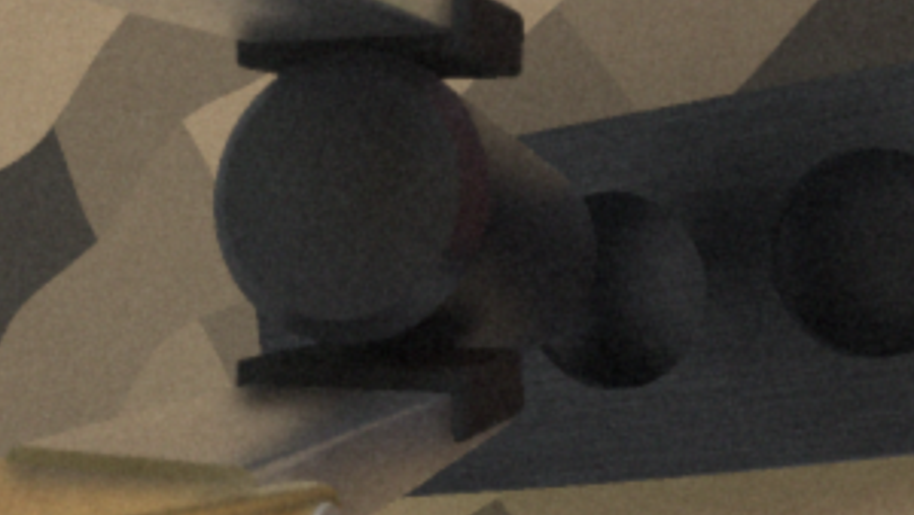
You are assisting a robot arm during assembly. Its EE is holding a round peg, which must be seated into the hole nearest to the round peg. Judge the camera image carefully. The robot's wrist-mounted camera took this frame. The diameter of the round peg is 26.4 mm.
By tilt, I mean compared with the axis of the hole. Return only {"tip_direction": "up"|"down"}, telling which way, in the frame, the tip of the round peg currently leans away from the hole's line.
{"tip_direction": "down"}
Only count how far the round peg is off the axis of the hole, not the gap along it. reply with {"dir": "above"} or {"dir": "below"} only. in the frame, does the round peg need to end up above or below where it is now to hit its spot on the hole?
{"dir": "below"}
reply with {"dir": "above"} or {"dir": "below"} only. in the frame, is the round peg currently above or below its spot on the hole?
{"dir": "above"}
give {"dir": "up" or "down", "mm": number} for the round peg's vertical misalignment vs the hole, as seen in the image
{"dir": "up", "mm": 6}
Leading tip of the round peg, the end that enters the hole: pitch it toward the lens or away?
Toward the lens
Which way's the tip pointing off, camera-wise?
Away from the camera.
